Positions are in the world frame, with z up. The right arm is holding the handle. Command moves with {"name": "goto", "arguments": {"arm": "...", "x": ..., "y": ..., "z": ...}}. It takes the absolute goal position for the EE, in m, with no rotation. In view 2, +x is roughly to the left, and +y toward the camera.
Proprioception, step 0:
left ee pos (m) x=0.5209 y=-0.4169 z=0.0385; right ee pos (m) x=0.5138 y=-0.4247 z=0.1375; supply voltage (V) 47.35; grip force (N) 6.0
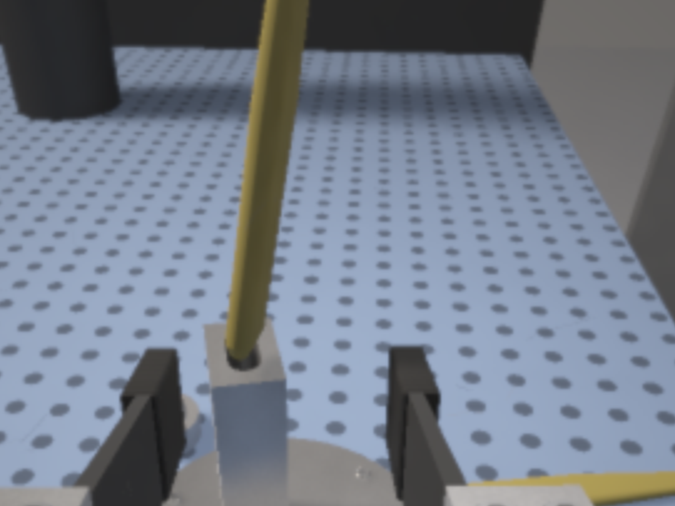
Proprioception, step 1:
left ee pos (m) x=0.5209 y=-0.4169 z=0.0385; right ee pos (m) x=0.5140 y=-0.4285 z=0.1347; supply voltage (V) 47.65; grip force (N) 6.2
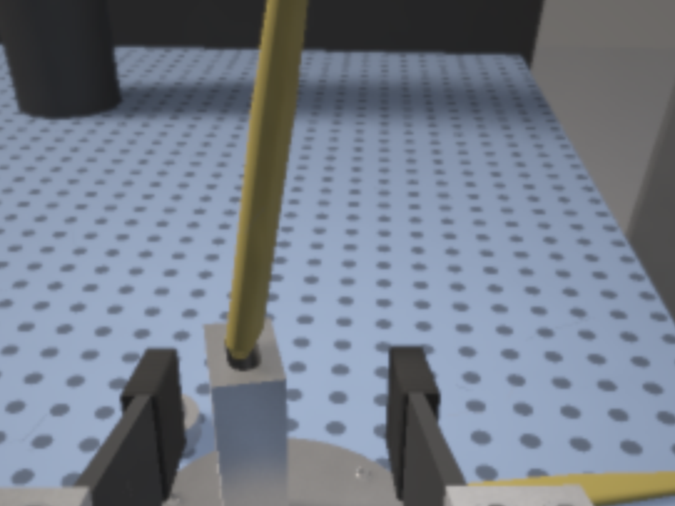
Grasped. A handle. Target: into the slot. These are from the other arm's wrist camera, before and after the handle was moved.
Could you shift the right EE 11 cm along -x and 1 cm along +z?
{"name": "goto", "arguments": {"arm": "right", "x": 0.4040, "y": -0.4285, "z": 0.1447}}

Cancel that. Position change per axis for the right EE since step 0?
x=0.0002 y=-0.0038 z=-0.0028

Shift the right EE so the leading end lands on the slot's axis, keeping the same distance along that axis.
{"name": "goto", "arguments": {"arm": "right", "x": 0.5143, "y": -0.4306, "z": 0.1347}}
